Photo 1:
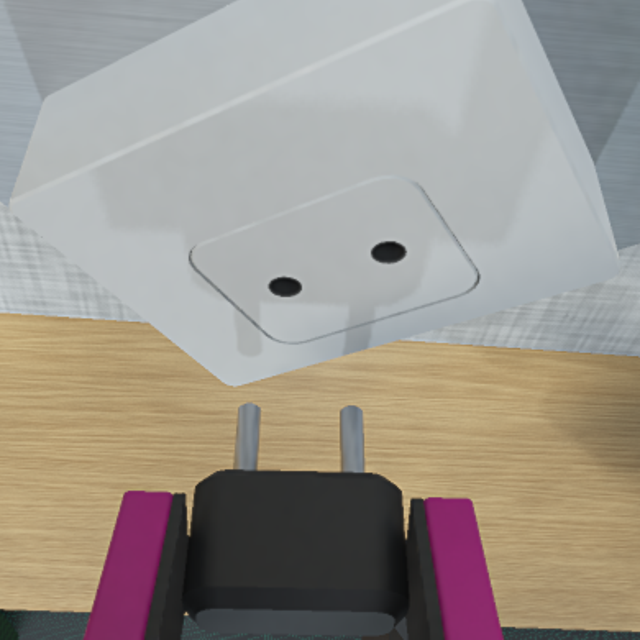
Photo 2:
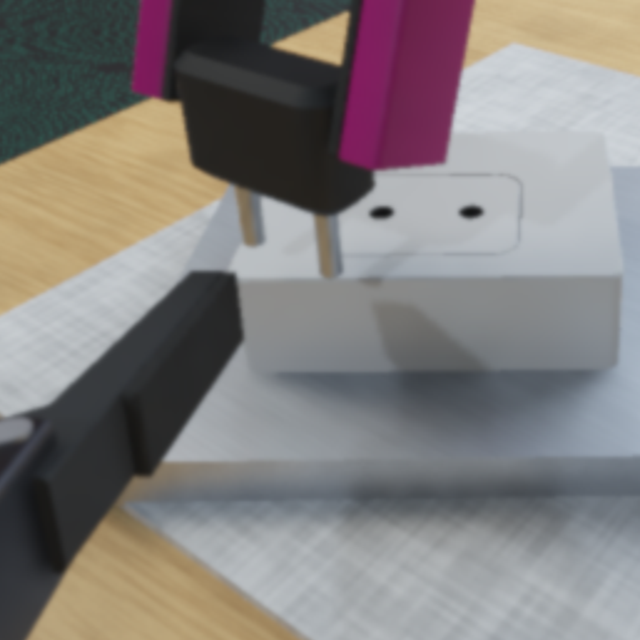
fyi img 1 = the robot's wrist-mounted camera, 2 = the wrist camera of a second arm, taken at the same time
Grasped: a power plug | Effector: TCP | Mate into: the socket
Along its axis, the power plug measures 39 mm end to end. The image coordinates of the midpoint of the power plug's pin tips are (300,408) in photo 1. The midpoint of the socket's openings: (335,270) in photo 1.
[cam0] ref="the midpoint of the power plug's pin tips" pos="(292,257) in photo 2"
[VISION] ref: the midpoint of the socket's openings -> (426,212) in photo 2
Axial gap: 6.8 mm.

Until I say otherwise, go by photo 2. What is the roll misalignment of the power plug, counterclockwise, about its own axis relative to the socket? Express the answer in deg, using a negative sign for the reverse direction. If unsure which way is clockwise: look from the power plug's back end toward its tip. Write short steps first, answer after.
Across its tip, its midline runs from (284,263) to (300,253)
Matched to the socket, that would run from (289,264) to (294,252)
So it's rolled about 31° clockwise
Answer: -31
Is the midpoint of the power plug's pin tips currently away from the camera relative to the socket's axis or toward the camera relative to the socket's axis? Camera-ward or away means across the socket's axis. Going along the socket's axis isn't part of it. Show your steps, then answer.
Photo 2: tip at (292,257), socket at (426,212)
Photo 1: tip at (300,408), socket at (335,270)
Let g be the gap along the axis, d the offset away from photo 2's camera, and s the offset to the right in photo 2
s ≈ -27.0 mm
In photo 2 it looks -6.4 mm out along the axis: 0.85 g + 0.53 d + 0.04 s = -6.4
In photo 1 it looks 26.0 mm out along the axis: 0.79 g - 0.46 d - 0.41 s = 26.0
Solving: g = 6.8 mm, d = -20.9 mm
Answer: toward
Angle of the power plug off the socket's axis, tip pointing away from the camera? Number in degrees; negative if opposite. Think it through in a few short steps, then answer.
If it were straight, the power plug would be seen about 56° from end-on
It's seen about 58° from end-on
Its back end leans 58 - 56 = 2° away from the camera, so its tip points toward the camera
Answer: -2
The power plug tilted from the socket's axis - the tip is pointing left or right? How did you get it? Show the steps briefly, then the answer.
Tip at (292,257)
30 mm back along its center line: (274,108)
If it were straight, that would be at (265,112)
The difference has a component of 8.9 px right
At about 6.16 px/mm, that's 8.9 / 6.16 = 1.4 mm
Its back end leans asin(1.4 / 30) = 3° that way, so its tip points left
Answer: left
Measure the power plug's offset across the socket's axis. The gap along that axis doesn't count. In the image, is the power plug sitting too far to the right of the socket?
No
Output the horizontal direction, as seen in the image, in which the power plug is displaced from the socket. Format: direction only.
left
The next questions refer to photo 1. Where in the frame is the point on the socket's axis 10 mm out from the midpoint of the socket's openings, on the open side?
(335,321)
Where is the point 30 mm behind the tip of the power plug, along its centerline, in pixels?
(296,567)
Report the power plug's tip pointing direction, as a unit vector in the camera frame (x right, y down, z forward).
[0.01, -0.73, 0.68]
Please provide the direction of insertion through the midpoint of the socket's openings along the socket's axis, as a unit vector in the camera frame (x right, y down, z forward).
[0.02, -0.77, 0.64]
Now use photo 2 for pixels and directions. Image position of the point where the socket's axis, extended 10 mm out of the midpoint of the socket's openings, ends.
(423,171)
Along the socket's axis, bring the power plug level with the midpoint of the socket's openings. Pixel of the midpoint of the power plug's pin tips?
(297,287)
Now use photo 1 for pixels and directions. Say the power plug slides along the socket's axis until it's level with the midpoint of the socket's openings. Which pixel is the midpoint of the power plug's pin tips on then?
(301,377)
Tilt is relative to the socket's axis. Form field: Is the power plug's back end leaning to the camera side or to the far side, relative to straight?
The back end leans 4° to the camera side.
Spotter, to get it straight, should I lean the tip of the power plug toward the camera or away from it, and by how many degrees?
Toward the camera, 4°
